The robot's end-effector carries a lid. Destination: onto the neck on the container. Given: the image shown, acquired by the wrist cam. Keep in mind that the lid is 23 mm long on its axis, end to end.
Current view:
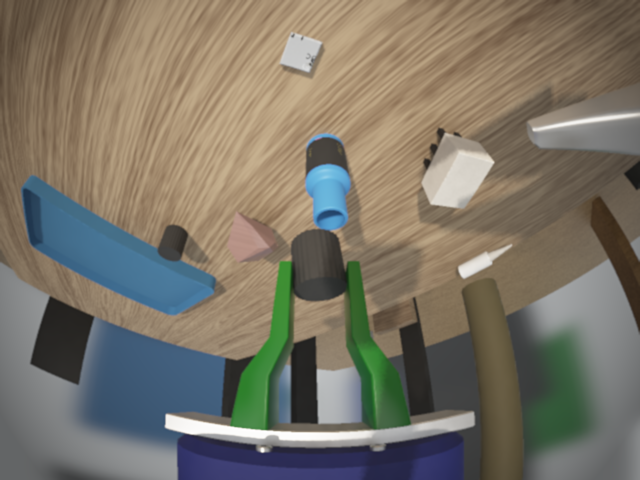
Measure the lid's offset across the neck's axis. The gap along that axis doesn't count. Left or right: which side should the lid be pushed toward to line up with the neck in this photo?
right
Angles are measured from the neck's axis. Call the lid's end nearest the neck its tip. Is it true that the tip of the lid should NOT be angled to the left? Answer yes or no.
yes
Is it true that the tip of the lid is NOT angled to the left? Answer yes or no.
no
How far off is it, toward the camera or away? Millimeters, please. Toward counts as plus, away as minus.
-7 mm
